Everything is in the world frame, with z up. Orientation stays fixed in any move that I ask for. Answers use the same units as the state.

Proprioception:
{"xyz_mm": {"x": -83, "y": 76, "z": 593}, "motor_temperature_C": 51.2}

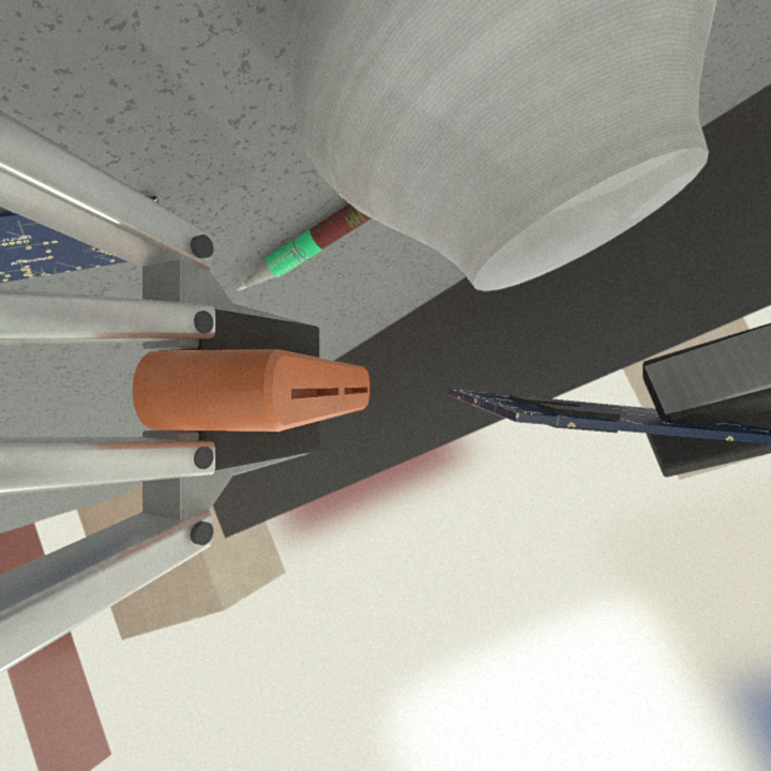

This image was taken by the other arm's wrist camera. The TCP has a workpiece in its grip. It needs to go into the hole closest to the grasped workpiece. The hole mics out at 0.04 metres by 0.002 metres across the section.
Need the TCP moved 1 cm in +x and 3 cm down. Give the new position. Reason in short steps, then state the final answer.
Now at {"x": -83, "y": 76, "z": 593}
Move by {"x": 10, "y": 0, "z": -30}
x: -83 + 10 = -73
y: 76 + 0 = 76
z: 593 - 30 = 563
So: {"x": -73, "y": 76, "z": 563}
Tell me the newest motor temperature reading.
51.2 C
